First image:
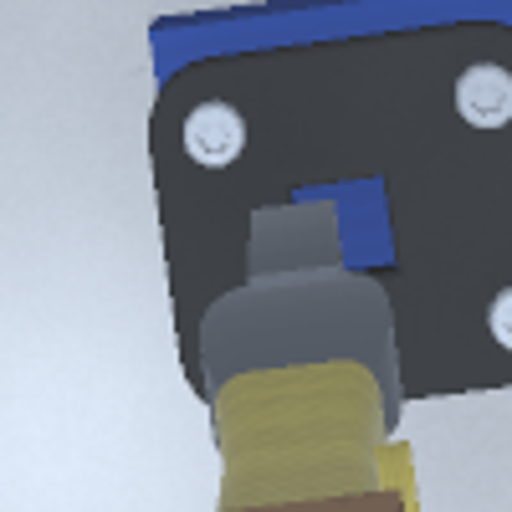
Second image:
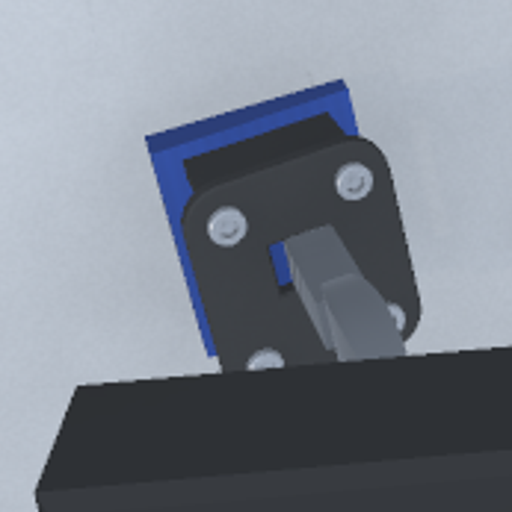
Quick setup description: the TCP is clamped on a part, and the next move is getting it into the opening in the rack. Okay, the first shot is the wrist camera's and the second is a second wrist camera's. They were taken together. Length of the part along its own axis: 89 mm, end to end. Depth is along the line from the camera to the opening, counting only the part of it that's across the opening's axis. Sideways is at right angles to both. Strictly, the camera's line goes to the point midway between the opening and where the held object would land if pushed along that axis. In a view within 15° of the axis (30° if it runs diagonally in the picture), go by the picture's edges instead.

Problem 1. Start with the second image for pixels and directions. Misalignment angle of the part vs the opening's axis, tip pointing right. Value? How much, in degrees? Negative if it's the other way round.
1
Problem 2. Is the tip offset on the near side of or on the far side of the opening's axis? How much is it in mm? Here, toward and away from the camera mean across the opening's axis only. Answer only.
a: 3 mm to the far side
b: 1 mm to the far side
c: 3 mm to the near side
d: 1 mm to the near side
c
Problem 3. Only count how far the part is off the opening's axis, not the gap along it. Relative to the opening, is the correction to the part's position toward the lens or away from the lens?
Away from the lens
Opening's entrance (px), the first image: [343, 231]
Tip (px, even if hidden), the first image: [298, 237]
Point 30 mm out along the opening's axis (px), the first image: [345, 351]
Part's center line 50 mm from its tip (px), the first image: [303, 489]
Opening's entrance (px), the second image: [302, 261]
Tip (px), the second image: [307, 246]
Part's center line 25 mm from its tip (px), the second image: [361, 342]
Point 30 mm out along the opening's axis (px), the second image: [371, 374]
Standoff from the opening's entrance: 3 mm
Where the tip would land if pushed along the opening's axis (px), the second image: [302, 237]
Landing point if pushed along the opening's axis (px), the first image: [299, 228]
